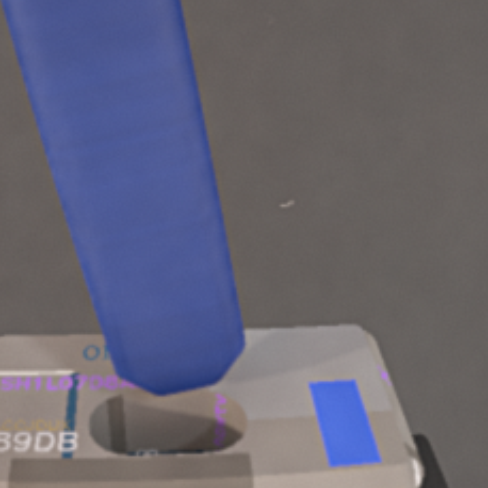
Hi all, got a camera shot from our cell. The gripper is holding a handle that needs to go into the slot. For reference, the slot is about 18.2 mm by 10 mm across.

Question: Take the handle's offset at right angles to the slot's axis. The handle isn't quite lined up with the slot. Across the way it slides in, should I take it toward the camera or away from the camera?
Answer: toward
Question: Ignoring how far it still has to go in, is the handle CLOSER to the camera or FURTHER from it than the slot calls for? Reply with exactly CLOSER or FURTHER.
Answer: FURTHER
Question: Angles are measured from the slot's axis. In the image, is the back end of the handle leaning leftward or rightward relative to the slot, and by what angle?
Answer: Leftward, 11°
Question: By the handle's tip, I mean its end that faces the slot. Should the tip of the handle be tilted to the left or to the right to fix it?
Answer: The tip should be tilted to the left.
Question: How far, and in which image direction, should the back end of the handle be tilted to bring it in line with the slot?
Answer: 11° to the right
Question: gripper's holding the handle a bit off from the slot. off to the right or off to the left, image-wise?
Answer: to the right
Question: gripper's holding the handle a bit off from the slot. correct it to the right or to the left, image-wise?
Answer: to the left
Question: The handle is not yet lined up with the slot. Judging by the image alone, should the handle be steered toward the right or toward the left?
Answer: Toward the left
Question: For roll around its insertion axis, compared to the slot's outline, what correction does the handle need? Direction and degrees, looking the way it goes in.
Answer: Clockwise 4°
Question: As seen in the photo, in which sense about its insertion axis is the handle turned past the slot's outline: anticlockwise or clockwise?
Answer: anticlockwise
